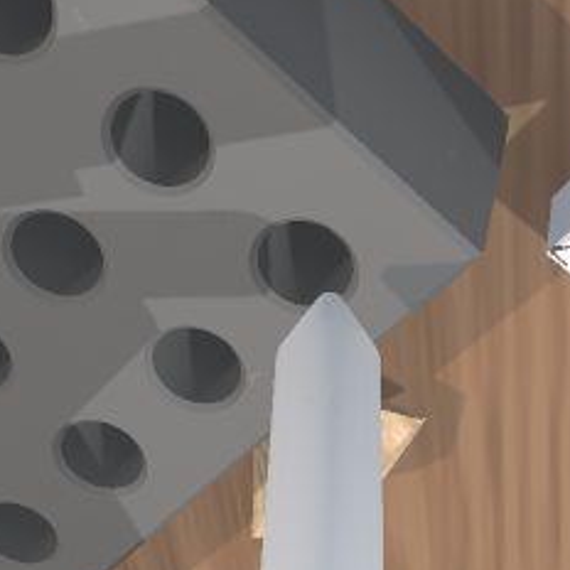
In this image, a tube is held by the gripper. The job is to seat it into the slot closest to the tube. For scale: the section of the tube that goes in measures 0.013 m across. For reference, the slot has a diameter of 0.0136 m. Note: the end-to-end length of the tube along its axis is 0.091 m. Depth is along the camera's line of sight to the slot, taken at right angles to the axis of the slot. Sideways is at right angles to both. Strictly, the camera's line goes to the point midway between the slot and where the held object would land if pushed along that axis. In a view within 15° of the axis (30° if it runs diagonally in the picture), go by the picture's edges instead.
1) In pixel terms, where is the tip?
(329, 301)
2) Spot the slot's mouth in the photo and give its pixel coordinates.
(303, 268)
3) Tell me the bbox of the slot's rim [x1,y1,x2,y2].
[255, 224, 351, 310]
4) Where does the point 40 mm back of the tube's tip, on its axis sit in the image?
(323, 542)
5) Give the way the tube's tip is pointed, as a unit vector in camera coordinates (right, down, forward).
[-0.03, -0.70, 0.71]
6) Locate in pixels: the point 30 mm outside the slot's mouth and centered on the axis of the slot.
(251, 392)
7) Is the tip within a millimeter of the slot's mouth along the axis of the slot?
no
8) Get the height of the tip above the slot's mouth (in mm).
10 mm
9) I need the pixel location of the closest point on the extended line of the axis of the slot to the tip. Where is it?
(288, 304)
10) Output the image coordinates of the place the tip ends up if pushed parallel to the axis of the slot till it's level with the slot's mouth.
(343, 264)
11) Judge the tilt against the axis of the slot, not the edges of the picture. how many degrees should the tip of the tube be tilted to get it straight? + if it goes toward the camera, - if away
-5°
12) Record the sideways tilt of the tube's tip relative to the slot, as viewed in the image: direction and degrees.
Left, 12°
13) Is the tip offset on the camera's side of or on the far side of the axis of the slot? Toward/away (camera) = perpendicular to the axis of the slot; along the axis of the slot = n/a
camera's side
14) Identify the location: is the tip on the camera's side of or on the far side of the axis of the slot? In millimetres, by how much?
camera's side, 3 mm
